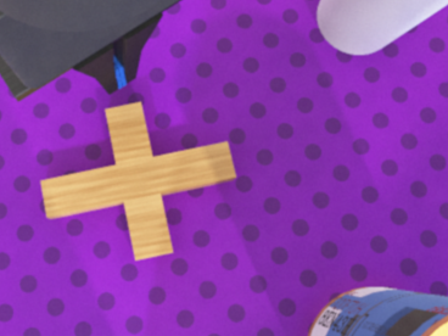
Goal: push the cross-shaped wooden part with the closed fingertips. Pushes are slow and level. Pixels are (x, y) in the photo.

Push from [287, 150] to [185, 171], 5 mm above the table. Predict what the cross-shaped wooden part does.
It slides along with almost no turn.
